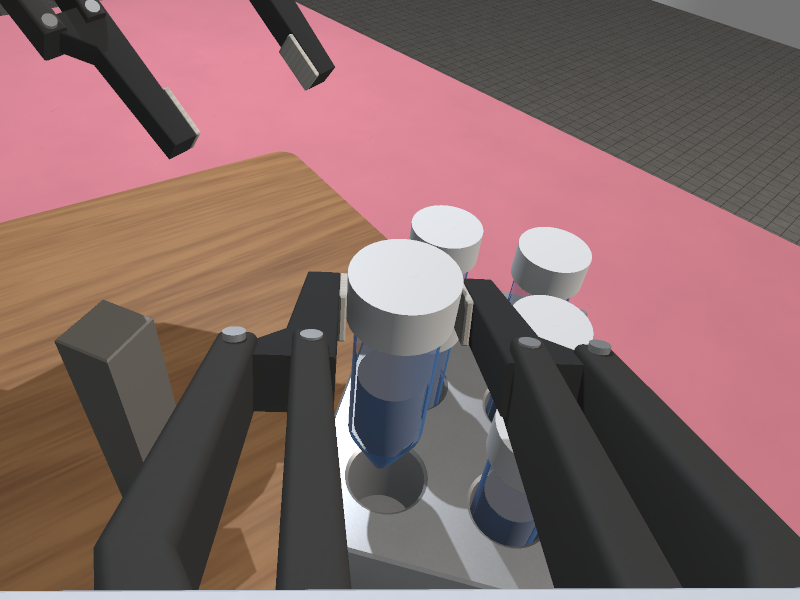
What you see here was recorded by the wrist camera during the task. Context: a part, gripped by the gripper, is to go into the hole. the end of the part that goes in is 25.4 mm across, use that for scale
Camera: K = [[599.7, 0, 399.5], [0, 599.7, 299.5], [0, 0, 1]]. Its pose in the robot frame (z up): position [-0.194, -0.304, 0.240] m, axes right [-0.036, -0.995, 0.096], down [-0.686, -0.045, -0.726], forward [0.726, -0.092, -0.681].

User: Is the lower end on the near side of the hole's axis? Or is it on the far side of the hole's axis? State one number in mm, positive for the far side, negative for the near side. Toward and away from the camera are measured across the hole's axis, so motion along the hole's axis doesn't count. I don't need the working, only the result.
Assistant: 2.2

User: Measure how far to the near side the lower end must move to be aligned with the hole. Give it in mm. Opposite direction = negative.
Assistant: 2.2

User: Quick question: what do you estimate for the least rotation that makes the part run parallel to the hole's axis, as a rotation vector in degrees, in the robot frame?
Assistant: [0, 0, 0]

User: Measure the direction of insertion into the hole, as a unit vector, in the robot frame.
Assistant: [0.00, 0.00, -1.00]

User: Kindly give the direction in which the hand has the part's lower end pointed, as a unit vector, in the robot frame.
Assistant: [0.00, 0.00, -1.00]

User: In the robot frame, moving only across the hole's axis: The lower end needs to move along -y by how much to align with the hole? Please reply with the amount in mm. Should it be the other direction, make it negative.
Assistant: 2.5

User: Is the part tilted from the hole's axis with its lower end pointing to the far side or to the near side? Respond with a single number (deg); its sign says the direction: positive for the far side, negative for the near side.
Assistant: 0.0
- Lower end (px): (380, 460)
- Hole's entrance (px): (386, 475)
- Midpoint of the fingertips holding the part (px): (399, 296)
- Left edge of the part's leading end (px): (372, 459)
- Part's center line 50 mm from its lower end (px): (392, 372)
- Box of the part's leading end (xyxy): [372, 453, 389, 468]
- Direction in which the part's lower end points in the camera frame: [-0.10, 0.73, 0.68]
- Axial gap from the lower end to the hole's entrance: 5.4 mm
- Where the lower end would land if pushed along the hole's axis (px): (379, 468)
